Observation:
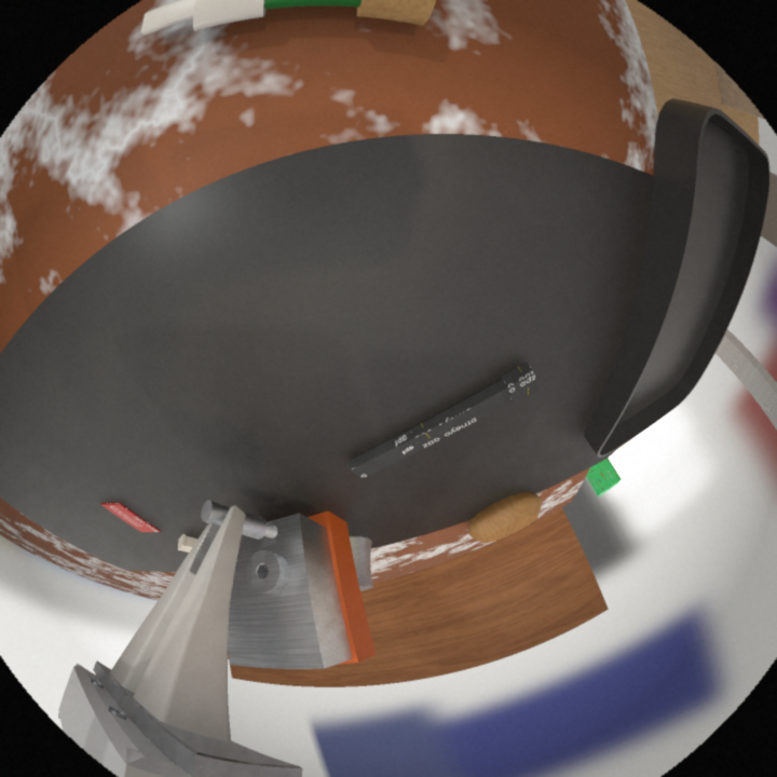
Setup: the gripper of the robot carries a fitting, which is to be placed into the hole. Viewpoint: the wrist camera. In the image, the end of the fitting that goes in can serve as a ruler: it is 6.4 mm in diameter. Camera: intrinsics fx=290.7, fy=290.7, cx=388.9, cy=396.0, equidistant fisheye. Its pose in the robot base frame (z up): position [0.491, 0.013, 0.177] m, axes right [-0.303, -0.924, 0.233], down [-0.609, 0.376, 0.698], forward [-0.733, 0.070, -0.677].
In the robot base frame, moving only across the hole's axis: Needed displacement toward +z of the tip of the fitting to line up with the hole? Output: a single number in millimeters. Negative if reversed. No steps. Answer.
18.5
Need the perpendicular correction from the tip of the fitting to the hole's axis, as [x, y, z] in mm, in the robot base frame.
[0.0, 9.3, 18.5]
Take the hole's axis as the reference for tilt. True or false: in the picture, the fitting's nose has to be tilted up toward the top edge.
False
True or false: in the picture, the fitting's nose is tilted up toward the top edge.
True
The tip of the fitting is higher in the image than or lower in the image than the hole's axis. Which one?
Higher
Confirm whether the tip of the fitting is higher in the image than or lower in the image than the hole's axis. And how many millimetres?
Higher, 20.7 mm
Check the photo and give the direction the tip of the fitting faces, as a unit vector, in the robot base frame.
[-0.98, -0.21, -0.02]
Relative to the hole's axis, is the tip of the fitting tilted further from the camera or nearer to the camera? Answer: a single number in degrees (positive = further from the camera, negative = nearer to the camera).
-11
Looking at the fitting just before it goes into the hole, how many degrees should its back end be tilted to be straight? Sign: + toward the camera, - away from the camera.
+11°
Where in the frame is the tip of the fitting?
(273, 531)
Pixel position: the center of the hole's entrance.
(262, 571)
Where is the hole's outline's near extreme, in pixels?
(267, 573)
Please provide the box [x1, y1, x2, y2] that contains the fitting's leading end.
[269, 525, 277, 538]
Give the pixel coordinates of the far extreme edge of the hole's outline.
(257, 569)
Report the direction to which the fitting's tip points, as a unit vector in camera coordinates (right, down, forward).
[0.49, 0.50, 0.71]
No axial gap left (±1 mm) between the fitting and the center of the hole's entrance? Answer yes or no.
Yes
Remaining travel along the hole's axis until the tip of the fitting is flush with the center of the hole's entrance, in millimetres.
0.8 mm
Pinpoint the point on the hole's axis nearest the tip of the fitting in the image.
(261, 570)
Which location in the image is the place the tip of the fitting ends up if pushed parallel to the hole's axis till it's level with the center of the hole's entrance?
(274, 532)
